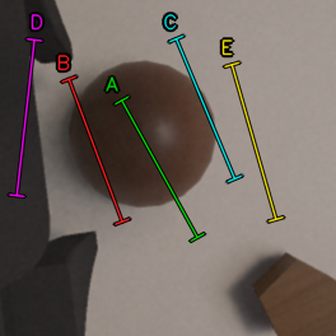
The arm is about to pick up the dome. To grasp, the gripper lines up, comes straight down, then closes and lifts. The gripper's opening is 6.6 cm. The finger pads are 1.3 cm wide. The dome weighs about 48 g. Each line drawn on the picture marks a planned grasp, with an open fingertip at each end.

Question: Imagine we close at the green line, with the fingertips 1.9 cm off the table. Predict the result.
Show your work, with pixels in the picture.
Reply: Open fingertips: (121, 100) and (197, 237)
Way in: a finger hits the dome at (116, 95).
Answer: A finger hits the dome on the way in.
